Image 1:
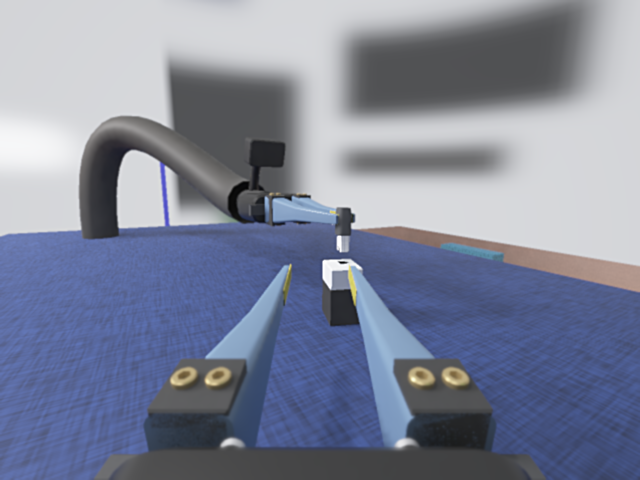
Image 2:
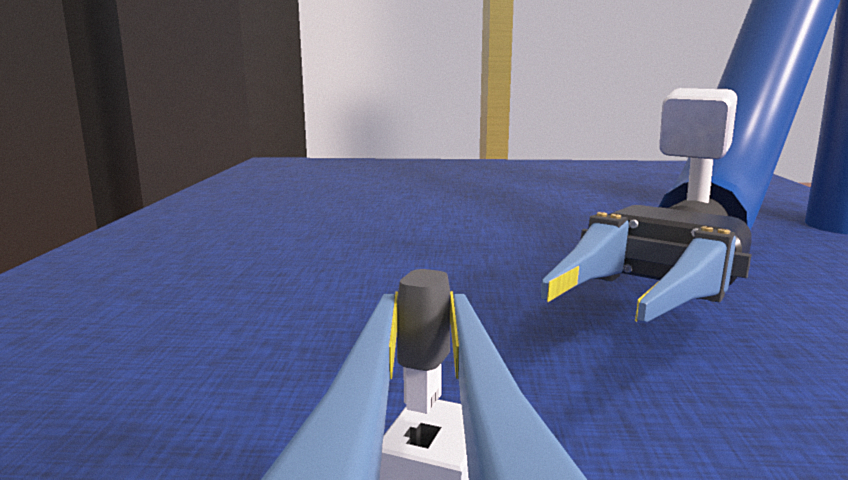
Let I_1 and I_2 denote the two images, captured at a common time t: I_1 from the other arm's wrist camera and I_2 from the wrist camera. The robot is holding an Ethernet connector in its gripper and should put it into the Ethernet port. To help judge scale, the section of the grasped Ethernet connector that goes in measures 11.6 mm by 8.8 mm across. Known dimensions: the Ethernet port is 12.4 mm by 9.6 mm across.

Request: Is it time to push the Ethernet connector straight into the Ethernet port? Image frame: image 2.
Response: Yes. It's lined up and straight, so guide it straight in.
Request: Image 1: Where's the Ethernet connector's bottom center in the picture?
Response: [342, 250]
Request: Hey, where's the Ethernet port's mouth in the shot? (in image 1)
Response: [342, 262]
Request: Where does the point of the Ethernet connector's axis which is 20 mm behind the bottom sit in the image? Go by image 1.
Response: [343, 229]
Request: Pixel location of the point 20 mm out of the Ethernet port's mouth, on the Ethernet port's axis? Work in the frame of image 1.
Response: [342, 241]
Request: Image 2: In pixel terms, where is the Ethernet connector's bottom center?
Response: [424, 402]
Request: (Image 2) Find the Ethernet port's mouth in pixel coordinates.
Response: [424, 435]
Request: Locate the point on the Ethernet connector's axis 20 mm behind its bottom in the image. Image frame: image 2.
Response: [424, 342]
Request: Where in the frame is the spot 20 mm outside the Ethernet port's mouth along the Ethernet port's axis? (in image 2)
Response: [424, 376]
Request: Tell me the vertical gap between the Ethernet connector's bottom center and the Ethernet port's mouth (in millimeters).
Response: 11
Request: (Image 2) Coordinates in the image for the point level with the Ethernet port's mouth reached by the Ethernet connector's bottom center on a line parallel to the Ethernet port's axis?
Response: [424, 435]
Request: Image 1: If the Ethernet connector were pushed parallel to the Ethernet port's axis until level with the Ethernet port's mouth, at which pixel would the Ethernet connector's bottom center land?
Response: [342, 262]
